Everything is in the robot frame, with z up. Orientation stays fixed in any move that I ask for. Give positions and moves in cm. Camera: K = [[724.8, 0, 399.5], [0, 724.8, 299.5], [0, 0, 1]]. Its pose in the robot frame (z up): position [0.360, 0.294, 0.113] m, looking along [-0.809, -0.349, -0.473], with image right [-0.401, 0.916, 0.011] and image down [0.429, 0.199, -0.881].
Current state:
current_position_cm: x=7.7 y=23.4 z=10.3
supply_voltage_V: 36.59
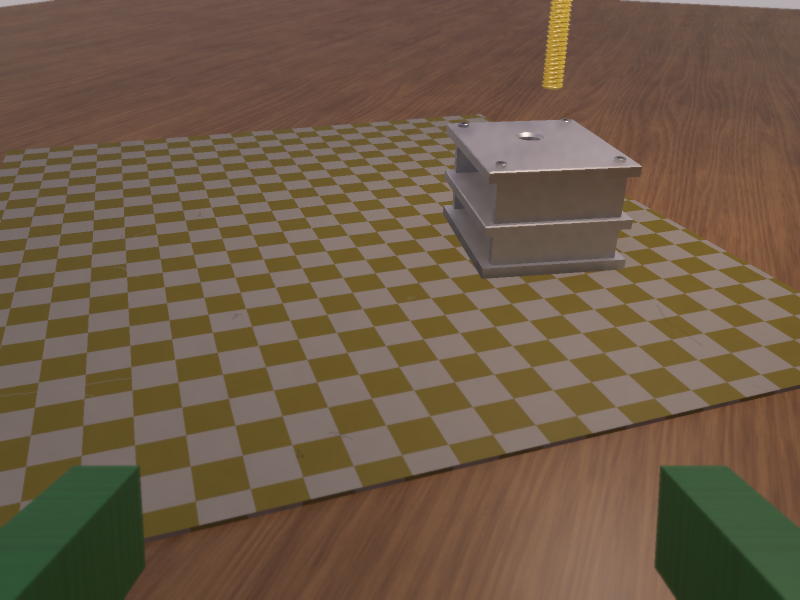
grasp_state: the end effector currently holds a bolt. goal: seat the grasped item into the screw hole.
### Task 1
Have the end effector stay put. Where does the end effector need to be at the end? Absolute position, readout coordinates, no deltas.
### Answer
x=7.7 y=23.4 z=10.3
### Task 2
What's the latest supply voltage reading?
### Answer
36.59 V
